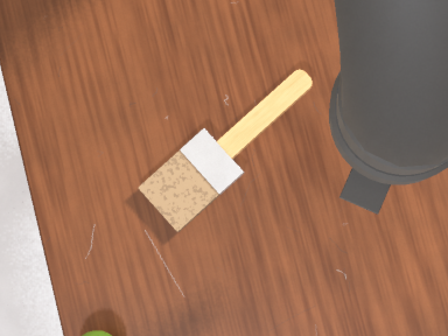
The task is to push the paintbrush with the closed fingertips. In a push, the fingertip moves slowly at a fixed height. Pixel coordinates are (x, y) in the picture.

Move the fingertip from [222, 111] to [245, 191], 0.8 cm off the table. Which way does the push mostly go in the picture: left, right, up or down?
down

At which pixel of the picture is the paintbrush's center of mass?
[219, 155]

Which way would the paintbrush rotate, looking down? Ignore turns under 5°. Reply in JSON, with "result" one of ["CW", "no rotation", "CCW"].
{"result": "CW"}
